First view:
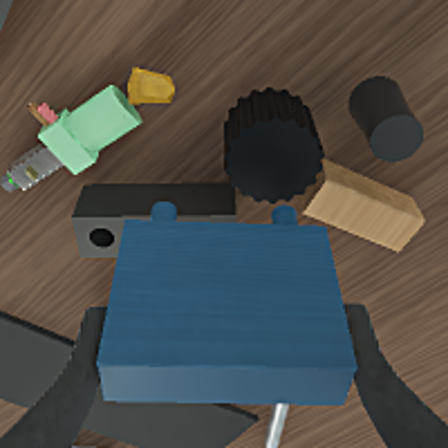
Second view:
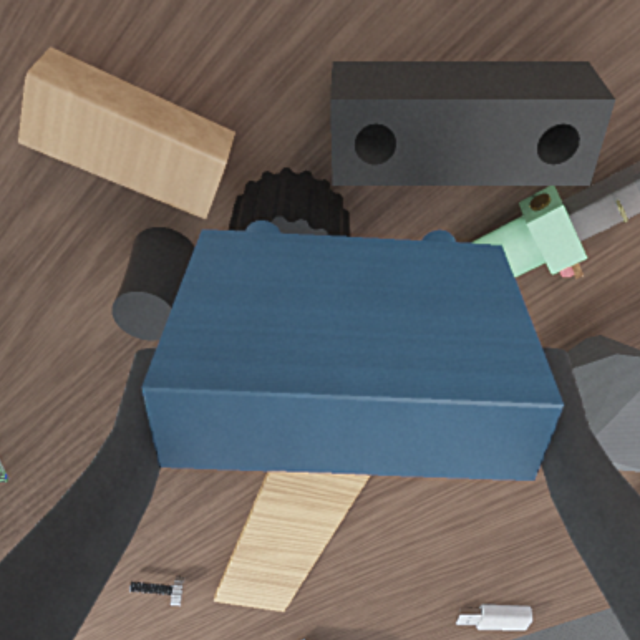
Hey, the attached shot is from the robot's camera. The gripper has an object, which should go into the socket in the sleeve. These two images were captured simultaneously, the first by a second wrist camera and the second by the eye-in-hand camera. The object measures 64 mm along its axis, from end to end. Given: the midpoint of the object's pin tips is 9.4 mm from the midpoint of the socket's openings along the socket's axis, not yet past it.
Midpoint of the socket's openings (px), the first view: (156, 237)
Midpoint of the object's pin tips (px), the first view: (224, 211)
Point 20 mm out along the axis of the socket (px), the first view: (150, 274)
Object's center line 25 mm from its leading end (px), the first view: (225, 267)
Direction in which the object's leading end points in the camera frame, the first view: [-0.01, -0.65, 0.76]
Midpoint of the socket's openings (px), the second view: (466, 144)
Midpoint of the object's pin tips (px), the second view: (351, 241)
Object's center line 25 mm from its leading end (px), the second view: (351, 300)
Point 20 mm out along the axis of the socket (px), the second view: (479, 191)
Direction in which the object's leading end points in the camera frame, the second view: [0.00, -0.66, 0.75]
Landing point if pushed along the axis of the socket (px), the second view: (351, 219)
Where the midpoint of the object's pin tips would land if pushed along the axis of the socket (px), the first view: (224, 195)
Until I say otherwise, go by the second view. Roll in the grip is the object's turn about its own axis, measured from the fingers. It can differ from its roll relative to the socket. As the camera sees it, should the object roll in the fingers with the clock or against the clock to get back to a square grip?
against the clock
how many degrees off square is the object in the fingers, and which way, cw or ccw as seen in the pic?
3° cw
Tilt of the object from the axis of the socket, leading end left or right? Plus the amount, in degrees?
1° left
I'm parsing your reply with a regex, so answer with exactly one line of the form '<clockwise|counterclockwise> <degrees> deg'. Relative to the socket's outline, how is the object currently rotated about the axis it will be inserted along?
clockwise 3 deg
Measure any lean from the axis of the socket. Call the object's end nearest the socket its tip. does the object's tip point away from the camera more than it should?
yes
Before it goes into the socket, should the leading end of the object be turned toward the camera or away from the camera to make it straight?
toward
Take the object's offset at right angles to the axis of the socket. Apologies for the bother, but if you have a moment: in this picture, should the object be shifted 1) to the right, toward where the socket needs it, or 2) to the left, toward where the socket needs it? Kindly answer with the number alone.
1
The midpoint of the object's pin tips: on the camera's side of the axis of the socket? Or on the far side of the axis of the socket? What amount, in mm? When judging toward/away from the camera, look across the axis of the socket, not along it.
13.5 mm to the far side
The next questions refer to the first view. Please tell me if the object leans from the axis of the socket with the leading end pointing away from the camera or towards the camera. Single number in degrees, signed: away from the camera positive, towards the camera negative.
-6
